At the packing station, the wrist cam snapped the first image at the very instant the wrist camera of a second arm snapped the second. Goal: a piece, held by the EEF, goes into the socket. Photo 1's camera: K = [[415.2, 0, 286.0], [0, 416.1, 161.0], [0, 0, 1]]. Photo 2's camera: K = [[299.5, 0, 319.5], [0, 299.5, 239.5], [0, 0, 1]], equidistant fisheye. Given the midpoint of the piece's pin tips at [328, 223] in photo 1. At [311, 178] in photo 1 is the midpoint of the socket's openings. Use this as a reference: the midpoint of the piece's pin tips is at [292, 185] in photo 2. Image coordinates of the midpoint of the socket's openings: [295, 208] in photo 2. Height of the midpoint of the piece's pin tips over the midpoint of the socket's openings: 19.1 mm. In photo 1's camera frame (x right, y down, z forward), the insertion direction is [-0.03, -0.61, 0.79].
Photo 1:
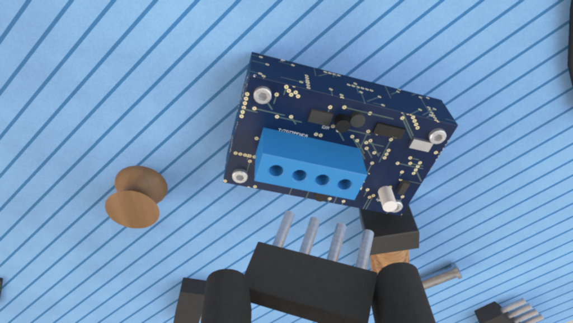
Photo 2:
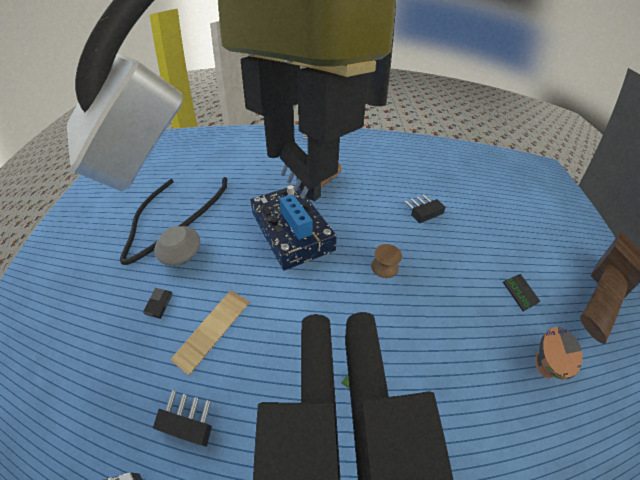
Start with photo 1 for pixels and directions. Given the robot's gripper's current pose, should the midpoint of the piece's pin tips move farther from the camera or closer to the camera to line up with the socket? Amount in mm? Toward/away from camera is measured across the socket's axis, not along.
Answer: Closer, 1.8 mm
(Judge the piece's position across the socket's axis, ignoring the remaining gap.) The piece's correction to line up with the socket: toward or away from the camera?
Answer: Toward
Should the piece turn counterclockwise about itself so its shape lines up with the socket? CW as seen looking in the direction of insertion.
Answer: No
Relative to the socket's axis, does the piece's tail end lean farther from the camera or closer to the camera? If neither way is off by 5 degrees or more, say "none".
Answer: Farther
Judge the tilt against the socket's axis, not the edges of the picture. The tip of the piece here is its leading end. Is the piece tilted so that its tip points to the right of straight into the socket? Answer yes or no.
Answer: yes
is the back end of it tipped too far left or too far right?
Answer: left
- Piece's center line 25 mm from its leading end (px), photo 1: [304, 300]
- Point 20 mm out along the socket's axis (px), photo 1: [316, 222]
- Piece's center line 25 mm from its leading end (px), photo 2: [303, 160]
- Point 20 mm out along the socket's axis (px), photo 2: [294, 187]
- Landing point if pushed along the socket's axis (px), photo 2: [293, 205]
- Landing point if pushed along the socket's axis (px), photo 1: [321, 181]
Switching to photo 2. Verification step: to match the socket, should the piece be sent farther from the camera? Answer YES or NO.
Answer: NO
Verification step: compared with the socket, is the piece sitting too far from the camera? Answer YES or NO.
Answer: YES
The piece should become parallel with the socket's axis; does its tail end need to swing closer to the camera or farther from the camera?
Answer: Farther
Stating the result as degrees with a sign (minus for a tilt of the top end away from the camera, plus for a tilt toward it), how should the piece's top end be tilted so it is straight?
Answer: -10.2°
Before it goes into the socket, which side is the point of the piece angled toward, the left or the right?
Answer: It's angled toward the left.
